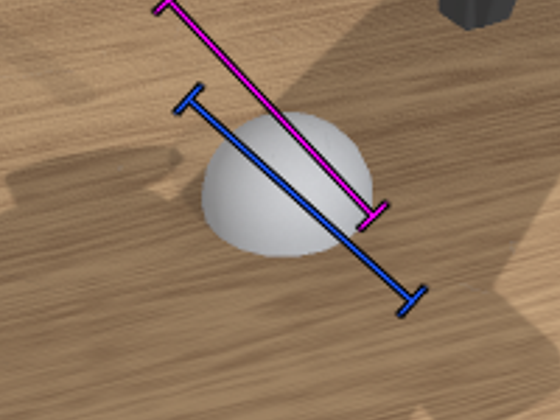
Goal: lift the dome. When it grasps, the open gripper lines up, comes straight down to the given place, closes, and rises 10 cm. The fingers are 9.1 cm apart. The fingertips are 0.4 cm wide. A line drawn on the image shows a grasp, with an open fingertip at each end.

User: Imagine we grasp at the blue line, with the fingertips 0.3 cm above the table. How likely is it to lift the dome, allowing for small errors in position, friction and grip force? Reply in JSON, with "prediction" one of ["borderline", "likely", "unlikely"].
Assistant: {"prediction": "likely"}
